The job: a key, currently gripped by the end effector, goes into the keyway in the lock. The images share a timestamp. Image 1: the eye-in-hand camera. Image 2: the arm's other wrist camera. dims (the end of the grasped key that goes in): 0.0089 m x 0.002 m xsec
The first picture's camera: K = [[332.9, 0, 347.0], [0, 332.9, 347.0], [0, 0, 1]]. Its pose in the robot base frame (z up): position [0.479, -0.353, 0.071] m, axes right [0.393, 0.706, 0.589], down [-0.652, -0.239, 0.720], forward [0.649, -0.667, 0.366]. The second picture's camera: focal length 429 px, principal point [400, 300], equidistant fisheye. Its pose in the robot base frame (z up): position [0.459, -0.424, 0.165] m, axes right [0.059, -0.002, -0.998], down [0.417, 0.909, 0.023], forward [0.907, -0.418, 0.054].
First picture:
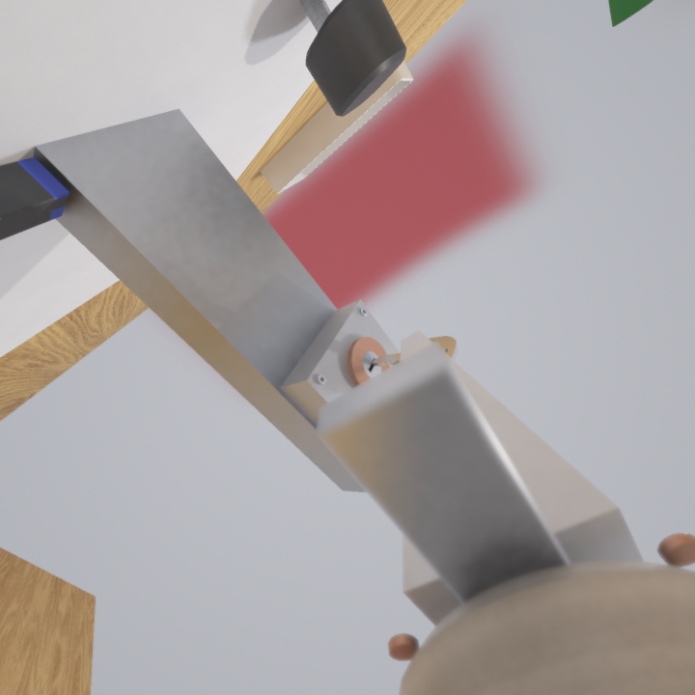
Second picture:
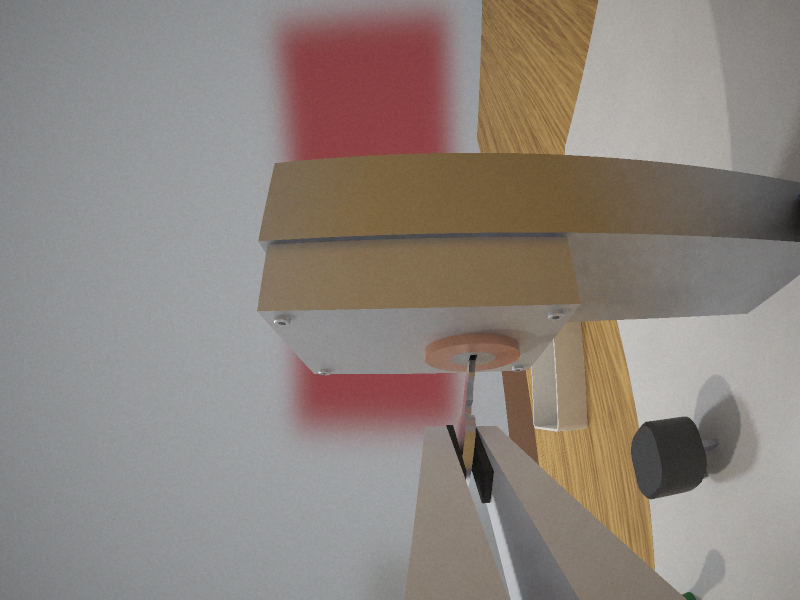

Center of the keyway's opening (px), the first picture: [372, 365]
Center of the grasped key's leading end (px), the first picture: [373, 363]
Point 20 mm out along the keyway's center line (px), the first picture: [403, 356]
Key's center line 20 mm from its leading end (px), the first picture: [407, 358]
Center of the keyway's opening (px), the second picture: [472, 358]
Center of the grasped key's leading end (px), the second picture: [472, 361]
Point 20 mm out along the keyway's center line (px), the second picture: [475, 419]
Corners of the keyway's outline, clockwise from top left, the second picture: [470, 354], [477, 354], [474, 362], [467, 363]
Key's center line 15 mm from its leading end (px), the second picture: [467, 406]
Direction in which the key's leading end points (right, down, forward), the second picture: [0.15, -0.91, 0.40]
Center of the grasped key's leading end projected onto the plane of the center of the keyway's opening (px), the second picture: [472, 360]
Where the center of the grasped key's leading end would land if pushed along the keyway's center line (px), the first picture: [373, 363]
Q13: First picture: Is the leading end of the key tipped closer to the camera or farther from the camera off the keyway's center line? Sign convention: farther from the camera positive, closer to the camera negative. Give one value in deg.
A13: -5.3
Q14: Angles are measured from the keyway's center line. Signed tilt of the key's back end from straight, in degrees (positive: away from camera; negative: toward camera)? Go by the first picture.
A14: +5.3°
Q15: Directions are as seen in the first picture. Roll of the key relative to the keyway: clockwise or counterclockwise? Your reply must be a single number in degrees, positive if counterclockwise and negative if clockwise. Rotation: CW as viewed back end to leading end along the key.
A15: -3.7
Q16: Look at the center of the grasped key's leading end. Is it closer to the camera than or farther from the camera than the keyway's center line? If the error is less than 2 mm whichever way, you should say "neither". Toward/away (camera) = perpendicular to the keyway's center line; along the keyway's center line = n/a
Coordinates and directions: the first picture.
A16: neither
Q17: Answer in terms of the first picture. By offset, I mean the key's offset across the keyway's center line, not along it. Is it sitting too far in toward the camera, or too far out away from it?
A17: Too far out away from it
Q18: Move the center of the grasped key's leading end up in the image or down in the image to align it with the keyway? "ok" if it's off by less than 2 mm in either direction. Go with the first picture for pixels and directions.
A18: ok
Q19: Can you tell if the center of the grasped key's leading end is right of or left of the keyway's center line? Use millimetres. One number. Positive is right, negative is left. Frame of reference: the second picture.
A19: -0.2
